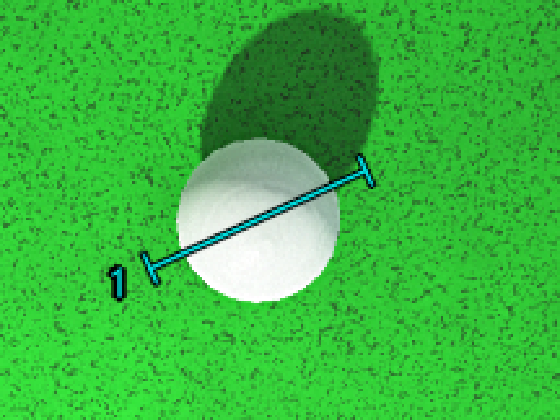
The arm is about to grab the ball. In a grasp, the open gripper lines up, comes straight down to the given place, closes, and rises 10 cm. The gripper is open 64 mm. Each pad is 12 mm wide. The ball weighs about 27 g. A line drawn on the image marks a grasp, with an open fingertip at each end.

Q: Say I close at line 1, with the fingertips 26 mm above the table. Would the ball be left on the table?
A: No
